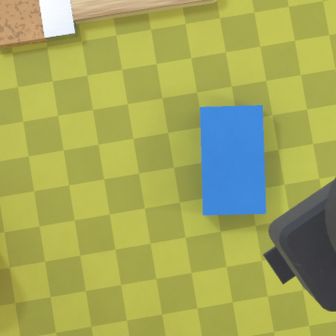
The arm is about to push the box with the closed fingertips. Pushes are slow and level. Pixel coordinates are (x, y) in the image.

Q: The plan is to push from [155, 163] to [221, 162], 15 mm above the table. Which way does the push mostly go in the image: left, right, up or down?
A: right

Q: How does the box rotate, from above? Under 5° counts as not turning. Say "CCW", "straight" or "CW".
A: straight
